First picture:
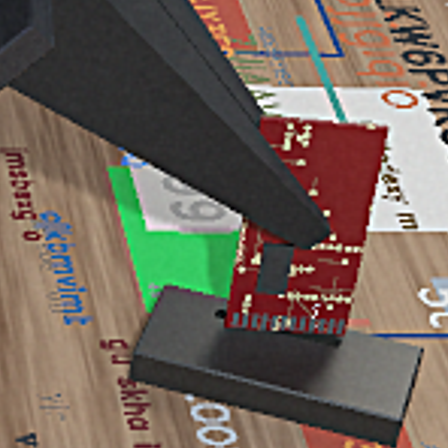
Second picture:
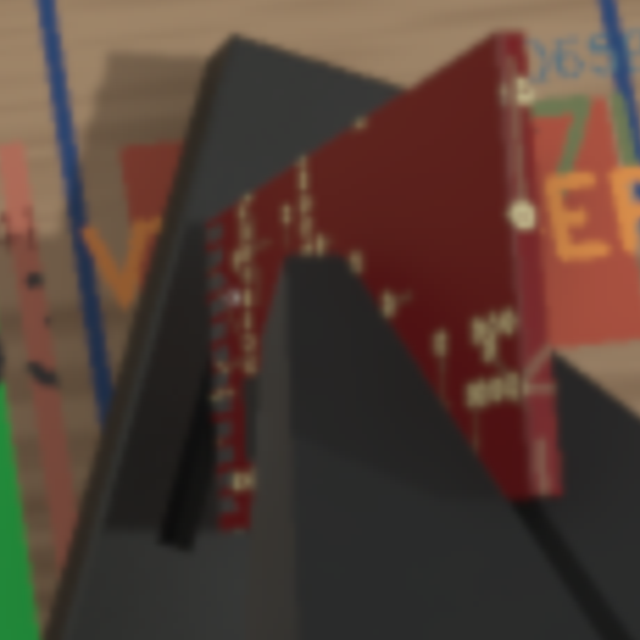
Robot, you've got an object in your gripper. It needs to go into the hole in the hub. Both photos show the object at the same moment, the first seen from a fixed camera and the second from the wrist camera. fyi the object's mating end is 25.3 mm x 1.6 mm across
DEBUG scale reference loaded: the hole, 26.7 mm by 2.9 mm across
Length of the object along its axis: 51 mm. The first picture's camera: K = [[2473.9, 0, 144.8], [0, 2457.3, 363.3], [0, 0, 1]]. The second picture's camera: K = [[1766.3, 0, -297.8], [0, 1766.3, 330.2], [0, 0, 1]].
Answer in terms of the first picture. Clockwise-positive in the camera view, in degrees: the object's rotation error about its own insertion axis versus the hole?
-17.9°
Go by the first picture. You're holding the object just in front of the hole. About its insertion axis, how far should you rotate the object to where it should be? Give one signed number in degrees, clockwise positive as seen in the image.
+17.9°
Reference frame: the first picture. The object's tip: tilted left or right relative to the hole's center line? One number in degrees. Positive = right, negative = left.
0.0
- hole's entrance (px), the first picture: (277, 328)
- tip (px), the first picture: (284, 329)
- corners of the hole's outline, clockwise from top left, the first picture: (217, 308), (341, 340), (338, 348), (214, 316)
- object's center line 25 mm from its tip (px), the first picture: (303, 230)
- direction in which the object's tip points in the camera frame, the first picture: [-0.12, 0.79, 0.59]
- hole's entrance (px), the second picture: (217, 391)
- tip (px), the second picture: (222, 375)
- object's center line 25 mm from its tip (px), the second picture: (341, 329)
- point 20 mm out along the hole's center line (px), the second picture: (307, 359)
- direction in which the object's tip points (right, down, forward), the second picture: [-0.03, 0.15, 0.99]
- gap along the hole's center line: 0.02 cm
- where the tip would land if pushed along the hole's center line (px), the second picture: (221, 375)
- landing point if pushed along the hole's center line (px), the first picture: (284, 330)
